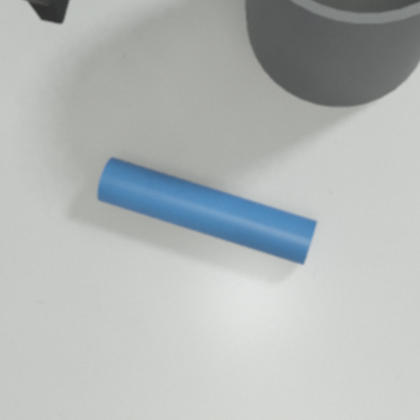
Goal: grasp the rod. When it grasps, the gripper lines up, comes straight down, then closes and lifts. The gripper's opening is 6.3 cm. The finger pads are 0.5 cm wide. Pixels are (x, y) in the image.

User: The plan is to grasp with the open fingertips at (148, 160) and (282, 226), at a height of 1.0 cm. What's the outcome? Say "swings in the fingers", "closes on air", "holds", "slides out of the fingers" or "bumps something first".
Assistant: bumps something first
